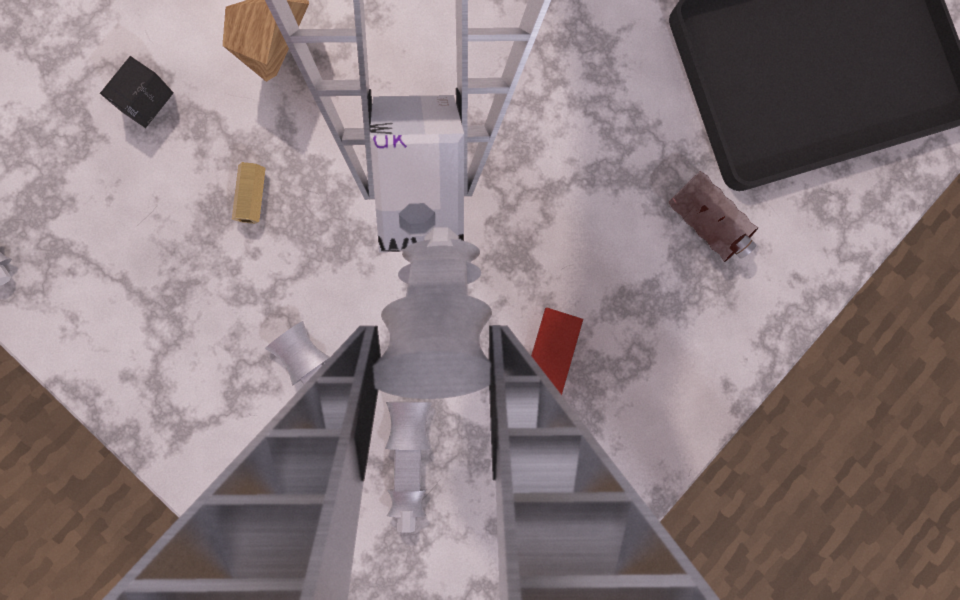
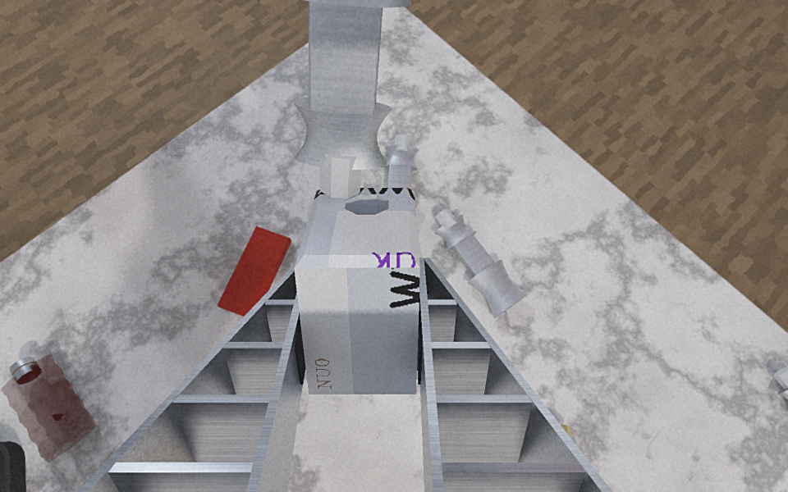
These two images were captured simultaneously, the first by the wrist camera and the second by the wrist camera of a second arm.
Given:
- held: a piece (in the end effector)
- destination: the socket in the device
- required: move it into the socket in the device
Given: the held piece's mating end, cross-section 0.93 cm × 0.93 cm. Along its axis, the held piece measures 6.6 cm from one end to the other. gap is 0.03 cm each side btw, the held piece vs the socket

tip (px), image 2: [340, 188]
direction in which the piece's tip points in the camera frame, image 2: [-0.09, 0.79, 0.61]
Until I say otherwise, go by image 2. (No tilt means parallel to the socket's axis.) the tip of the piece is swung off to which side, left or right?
left
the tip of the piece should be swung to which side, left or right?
right
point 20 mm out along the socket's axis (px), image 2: [364, 118]
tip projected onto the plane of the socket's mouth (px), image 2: [340, 191]
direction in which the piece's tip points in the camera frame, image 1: [-0.02, -0.46, 0.89]
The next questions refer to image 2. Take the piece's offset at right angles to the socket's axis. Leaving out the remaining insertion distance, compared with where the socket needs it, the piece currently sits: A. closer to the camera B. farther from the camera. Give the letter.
B
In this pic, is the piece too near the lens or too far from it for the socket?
Too far
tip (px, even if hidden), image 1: [441, 242]
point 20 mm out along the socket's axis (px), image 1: [419, 256]
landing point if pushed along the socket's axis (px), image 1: [441, 241]
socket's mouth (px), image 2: [366, 204]
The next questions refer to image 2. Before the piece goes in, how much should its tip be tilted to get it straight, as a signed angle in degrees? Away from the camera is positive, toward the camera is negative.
-7°
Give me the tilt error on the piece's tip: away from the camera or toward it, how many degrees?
Away from the camera, 7°
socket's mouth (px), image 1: [417, 219]
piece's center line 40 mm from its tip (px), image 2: [346, 9]
